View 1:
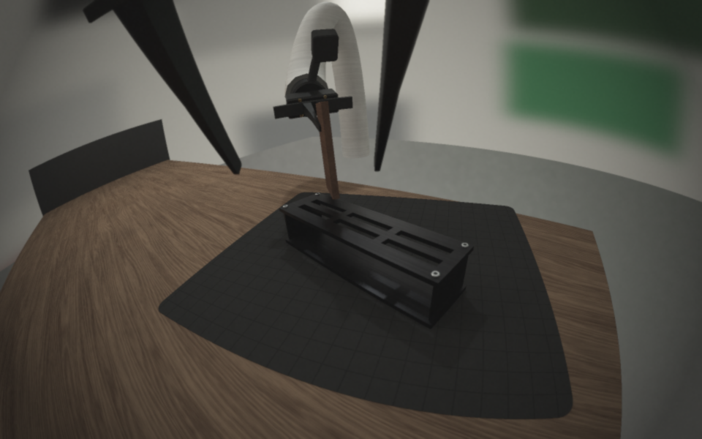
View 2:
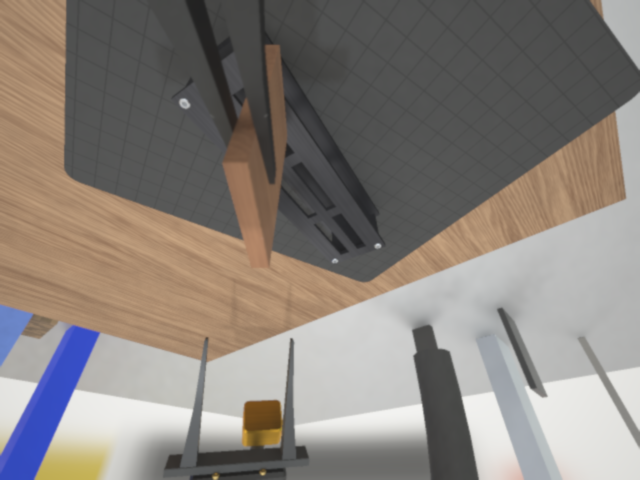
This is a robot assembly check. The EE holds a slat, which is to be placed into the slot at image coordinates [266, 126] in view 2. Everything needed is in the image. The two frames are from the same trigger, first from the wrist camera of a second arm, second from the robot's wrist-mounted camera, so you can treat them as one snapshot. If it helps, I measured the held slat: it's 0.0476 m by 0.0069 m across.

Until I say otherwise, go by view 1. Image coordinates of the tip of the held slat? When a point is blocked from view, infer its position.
x=332, y=192

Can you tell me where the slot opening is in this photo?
x=327, y=205

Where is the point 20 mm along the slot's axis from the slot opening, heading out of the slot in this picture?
x=325, y=187

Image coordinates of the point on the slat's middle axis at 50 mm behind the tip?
x=326, y=147

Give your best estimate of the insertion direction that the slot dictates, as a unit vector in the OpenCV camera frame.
[0.08, 0.90, 0.44]

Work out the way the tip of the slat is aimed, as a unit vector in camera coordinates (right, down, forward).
[0.10, 0.91, 0.40]

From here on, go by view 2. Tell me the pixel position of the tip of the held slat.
x=277, y=95

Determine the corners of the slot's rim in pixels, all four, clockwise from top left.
x=232, y=95, x=244, y=86, x=294, y=152, x=283, y=158

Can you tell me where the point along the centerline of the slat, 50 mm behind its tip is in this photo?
x=266, y=145

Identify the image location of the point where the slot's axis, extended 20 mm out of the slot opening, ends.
x=262, y=145

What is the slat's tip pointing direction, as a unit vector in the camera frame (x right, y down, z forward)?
[0.01, -0.75, 0.67]

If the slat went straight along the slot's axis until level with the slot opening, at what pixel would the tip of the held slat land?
x=278, y=90

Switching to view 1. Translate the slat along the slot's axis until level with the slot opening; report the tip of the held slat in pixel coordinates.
x=333, y=197

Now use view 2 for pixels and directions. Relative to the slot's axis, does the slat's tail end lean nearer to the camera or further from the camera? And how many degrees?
nearer, 2°

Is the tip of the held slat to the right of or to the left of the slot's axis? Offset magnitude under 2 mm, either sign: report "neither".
right

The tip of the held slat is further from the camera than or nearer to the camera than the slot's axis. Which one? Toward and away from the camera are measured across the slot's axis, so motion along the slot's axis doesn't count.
nearer

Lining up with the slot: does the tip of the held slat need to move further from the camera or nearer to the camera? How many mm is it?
further, 23 mm

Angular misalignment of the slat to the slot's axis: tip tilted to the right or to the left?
right

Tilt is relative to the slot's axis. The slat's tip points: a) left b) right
b

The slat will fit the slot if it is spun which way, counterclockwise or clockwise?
counterclockwise

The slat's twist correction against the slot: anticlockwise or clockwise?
The twist correction is anticlockwise.

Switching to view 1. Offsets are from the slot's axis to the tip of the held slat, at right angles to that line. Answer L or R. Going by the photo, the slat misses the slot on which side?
R

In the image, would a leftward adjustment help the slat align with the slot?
Yes

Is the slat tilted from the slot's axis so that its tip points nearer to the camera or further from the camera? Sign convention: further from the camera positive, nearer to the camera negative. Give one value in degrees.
-2
